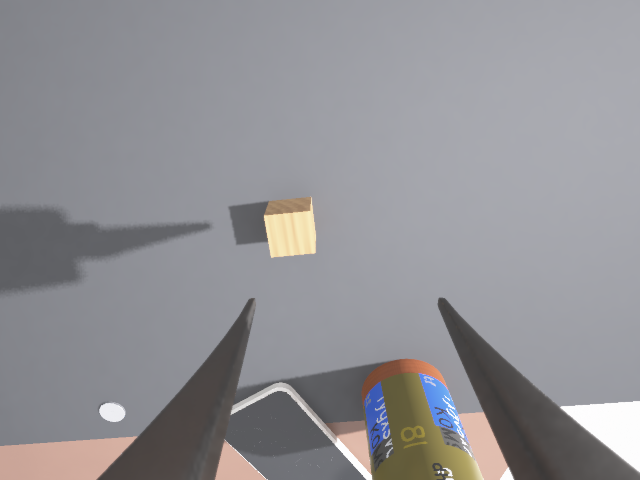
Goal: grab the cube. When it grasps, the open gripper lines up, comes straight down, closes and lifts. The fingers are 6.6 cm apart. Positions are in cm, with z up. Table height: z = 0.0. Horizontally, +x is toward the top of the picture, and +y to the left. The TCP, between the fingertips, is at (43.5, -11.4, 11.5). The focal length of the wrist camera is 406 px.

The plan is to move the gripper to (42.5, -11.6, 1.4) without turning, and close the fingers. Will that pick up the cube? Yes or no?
No

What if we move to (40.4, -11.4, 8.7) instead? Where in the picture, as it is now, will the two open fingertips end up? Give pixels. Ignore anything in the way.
(268, 325) and (413, 325)

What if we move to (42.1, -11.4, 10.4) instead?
(262, 316) and (426, 315)

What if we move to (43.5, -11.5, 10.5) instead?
(262, 287) and (433, 287)

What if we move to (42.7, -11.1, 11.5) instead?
(250, 319) and (429, 319)
